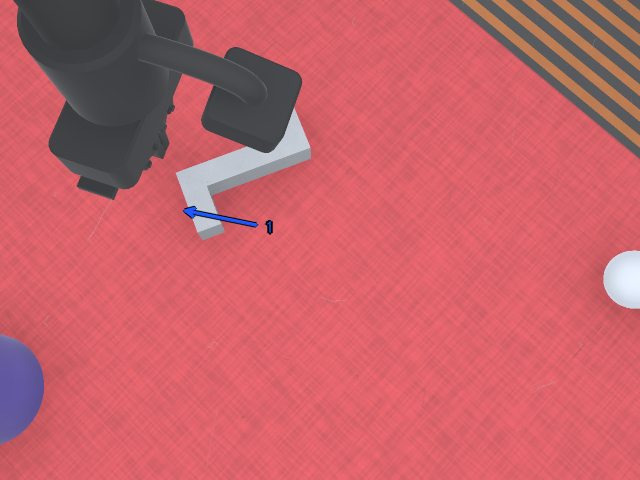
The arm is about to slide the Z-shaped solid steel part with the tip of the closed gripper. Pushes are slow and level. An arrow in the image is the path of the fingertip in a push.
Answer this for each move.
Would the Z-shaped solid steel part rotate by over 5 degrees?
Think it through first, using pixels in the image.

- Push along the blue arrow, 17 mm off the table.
Center of mass: (244, 165)
Path: (255, 224) to (185, 210)
Looking along the push, its line passes 41 mm left of the center of mass.
Pushing on the left turns it clockwise.
Answer: Yes.
